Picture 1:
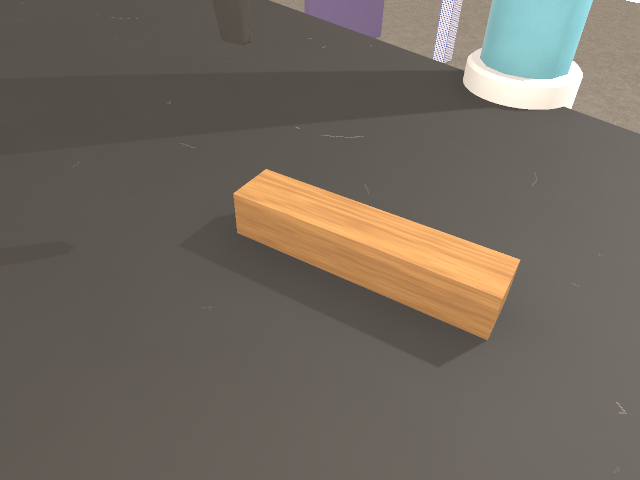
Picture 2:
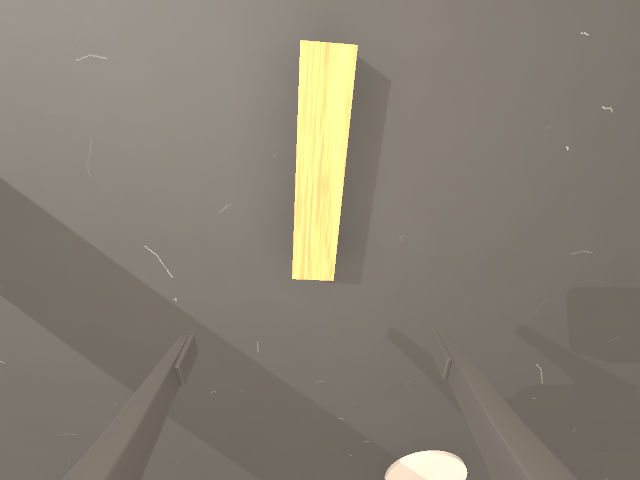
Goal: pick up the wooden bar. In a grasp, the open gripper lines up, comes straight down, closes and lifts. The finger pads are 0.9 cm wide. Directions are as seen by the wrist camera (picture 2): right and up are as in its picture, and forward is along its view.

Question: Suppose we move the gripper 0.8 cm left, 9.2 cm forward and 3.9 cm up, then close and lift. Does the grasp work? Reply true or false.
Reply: true

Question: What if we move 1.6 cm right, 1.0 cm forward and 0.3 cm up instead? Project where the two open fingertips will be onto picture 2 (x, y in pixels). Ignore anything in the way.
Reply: [247, 325] and [460, 320]

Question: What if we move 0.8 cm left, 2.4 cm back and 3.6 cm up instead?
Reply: [131, 243] and [429, 238]
